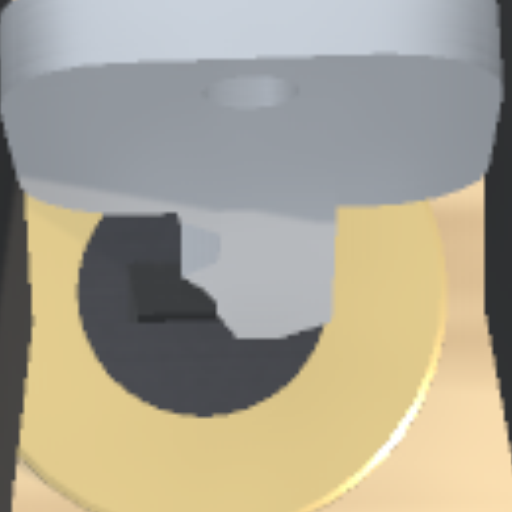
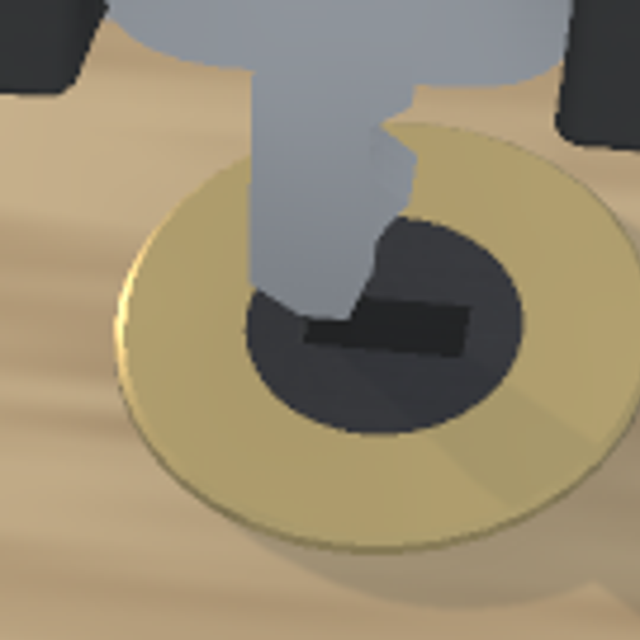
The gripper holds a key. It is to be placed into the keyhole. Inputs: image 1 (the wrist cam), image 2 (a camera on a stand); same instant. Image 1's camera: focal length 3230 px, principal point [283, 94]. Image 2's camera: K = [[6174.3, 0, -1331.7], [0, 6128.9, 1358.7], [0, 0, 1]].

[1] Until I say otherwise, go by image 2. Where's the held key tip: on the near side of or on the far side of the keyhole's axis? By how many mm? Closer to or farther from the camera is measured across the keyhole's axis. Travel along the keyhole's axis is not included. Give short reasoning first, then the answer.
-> Tip at [328, 293], keyhole at [383, 325]
Gap along the axis ≈ 0.4 mm
Pushed straight in, it lands at [328, 298]
Its miss has a component of 26.7 px to the far side
Scale that way ≈ 15.85 px/mm
Offset = 26.7 / 15.85 = 1.7 mm
Final answer: 1.7 mm to the far side

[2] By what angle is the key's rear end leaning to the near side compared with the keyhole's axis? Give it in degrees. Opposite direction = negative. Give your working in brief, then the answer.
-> If it were straight, the key would be seen about 37° from end-on
It's seen about 28° from end-on
Its rear end leans 37 - 28 = 9° to the near side, so its tip points to the far side
Final answer: 9

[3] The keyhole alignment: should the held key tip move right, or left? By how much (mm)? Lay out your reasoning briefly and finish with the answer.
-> Tip at [328, 293], keyhole at [383, 325]
Gap along the axis ≈ 0.4 mm
Pushed straight in, it lands at [328, 298]
Its miss has a component of 56.9 px left
Scale that way ≈ 20.21 px/mm
Offset = 56.9 / 20.21 = 2.8 mm
Final answer: 2.8 mm right
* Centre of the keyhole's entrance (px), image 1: [203, 290]
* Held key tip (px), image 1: [258, 313]
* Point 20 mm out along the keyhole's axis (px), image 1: [201, 242]
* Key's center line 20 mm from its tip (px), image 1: [255, 205]
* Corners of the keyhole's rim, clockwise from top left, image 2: [306, 291], [471, 306], [462, 358], [296, 343]
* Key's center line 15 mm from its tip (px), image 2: [335, 150]
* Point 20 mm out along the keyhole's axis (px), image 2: [399, 78]
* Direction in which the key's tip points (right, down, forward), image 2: [0.23, 0.31, 0.92]
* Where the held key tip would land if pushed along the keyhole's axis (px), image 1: [258, 314]

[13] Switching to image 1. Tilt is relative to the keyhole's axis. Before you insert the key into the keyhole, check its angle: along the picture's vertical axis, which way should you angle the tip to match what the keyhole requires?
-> Up

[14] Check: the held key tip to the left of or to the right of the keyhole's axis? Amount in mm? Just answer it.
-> 3.0 mm right

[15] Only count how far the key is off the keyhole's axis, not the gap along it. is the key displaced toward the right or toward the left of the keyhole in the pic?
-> toward the right
